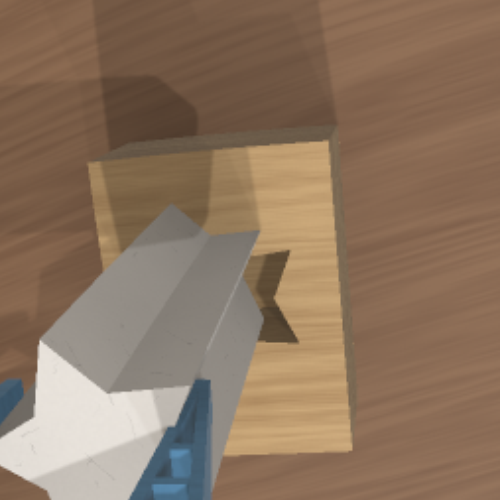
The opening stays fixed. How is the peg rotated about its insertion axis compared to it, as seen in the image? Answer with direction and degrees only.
clockwise 4 degrees
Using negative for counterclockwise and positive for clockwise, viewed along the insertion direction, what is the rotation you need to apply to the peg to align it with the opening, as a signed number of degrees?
-4°
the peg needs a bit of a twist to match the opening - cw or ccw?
ccw
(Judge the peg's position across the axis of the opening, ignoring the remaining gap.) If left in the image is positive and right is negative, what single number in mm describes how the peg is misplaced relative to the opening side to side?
+7.2 mm
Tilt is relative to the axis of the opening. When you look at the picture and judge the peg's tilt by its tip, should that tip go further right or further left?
The tip should go further right.
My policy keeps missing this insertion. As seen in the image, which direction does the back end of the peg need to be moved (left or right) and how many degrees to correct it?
Left, 2 degrees
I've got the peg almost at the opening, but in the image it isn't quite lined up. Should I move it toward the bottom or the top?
bottom
